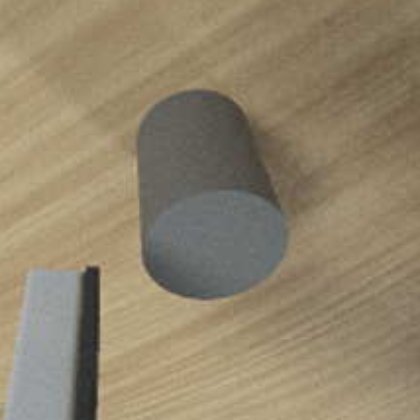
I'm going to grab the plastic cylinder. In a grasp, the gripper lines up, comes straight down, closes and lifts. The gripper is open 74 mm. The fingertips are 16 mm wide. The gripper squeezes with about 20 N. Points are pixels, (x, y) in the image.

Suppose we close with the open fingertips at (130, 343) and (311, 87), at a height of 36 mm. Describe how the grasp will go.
It's held firmly, and lifts cleanly.
